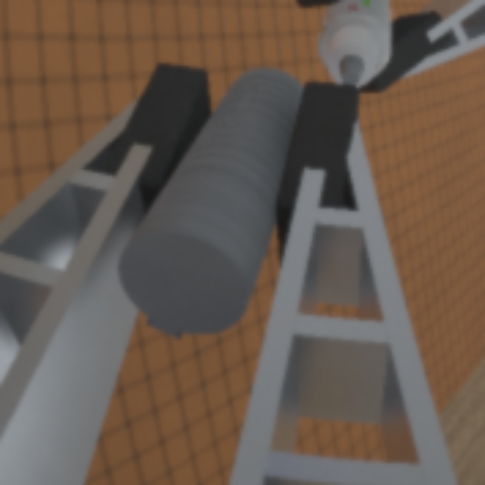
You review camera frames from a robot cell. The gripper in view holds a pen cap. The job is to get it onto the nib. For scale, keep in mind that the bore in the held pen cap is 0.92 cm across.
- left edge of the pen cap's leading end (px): (227, 94)
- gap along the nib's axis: 8.6 mm

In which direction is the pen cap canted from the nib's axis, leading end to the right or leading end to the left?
right

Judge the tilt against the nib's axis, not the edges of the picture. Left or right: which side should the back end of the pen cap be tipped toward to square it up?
Right
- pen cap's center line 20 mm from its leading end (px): (235, 177)
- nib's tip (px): (350, 79)
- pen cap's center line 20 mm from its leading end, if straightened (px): (243, 173)

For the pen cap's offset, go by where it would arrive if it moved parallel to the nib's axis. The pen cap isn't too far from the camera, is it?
Yes, it is.

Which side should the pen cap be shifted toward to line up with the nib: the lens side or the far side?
the lens side
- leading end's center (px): (269, 106)
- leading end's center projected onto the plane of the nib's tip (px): (278, 84)

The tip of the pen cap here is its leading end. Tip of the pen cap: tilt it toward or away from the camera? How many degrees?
Away, 2°

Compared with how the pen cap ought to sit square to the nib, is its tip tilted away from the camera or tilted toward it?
Toward it
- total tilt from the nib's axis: 3 deg
